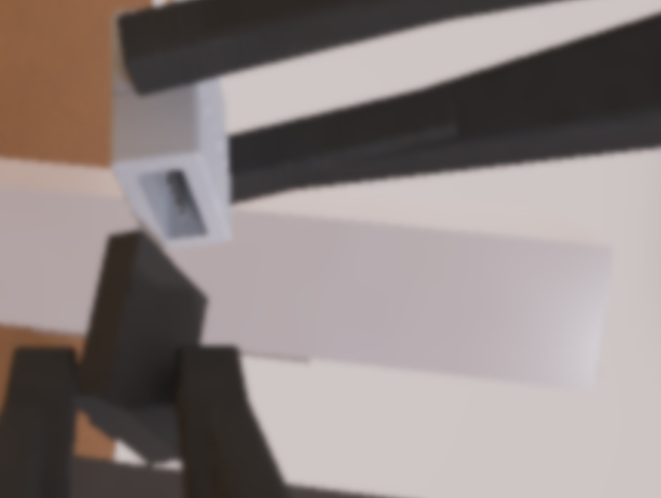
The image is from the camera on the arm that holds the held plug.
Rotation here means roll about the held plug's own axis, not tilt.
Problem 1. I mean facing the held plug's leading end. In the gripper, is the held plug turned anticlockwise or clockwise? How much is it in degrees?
clockwise, 31°
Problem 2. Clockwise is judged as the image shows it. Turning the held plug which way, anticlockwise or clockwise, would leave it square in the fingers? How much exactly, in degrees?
clockwise, 31°
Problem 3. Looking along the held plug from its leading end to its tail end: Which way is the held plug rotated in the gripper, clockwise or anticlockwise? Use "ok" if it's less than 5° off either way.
clockwise
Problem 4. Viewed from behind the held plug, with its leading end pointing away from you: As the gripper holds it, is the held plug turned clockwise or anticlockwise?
anticlockwise
